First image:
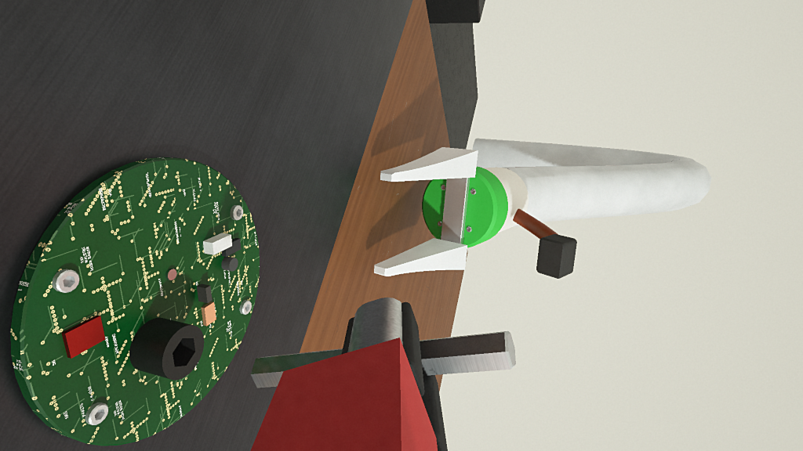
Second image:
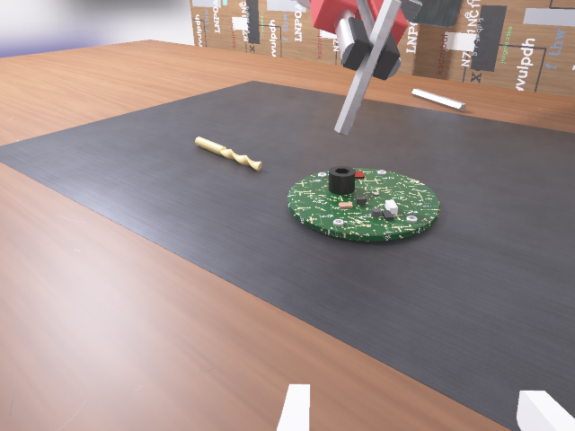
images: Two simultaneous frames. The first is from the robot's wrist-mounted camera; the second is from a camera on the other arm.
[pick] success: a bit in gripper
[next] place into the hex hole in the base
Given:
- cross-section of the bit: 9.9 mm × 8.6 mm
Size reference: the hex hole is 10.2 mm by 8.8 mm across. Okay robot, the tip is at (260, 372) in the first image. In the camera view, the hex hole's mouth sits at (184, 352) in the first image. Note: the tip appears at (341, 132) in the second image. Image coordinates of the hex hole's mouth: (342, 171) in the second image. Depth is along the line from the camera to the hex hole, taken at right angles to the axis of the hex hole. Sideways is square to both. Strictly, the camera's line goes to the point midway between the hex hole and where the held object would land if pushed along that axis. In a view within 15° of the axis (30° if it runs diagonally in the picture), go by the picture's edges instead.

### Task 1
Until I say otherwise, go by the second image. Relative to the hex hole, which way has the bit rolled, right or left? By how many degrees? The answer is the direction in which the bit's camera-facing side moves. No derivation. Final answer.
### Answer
right, 4 deg

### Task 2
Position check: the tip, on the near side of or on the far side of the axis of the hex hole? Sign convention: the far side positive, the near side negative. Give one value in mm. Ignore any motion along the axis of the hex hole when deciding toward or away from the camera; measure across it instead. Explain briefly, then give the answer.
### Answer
The second image: tip at (341, 132), hex hole at (342, 171)
The first image: tip at (260, 372), hex hole at (184, 352)
Let g be the gap along the axis, d the offset away from the second image's camera, and s the offset to the right in the second image
s ≈ -1.8 mm
In the second image it looks 23.3 mm out along the axis: 0.92 g + 0.39 d = 23.3
In the first image it looks 22.7 mm out along the axis: 0.78 g - 0.54 d - 0.33 s = 22.7
Solving: g = 26.5 mm, d = -2.7 mm
So: -2.7

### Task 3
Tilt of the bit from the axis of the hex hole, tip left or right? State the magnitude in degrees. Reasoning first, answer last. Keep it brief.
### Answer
Tip at (341, 132)
50 mm back along its center line: (373, 50)
If it were straight, that would be at (344, 45)
The difference has a component of 29.1 px right
At about 1.81 px/mm, that's 29.1 / 1.81 = 16.1 mm
Its tail end leans asin(16.1 / 50) = 19° that way, so its tip points left
So: left, 19 deg

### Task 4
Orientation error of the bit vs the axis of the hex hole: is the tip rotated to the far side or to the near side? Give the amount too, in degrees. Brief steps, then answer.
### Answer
If it were straight, the bit would be seen about 72° from end-on
It's seen about 76° from end-on
Its tail end leans 76 - 72 = 4° to the far side, so its tip points to the near side
So: near side, 4 deg

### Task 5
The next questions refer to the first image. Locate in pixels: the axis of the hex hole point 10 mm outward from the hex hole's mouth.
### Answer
(210, 358)

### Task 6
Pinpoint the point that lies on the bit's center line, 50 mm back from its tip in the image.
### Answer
(408, 358)

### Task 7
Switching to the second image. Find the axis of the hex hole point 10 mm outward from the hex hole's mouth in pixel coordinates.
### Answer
(342, 156)

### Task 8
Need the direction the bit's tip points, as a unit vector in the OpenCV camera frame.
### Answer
[-0.31, 0.84, 0.44]

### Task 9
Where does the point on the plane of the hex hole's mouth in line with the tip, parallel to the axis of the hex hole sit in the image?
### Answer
(339, 172)

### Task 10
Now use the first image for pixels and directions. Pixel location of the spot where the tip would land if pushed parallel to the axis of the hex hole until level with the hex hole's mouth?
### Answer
(191, 354)

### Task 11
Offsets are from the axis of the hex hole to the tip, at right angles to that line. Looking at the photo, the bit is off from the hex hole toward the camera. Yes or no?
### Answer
No

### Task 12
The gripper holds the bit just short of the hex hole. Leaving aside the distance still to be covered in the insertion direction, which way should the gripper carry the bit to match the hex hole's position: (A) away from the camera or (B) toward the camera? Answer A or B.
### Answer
B

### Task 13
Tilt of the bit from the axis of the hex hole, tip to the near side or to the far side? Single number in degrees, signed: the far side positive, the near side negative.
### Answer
13

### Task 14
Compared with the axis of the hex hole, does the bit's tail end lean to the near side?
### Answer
yes
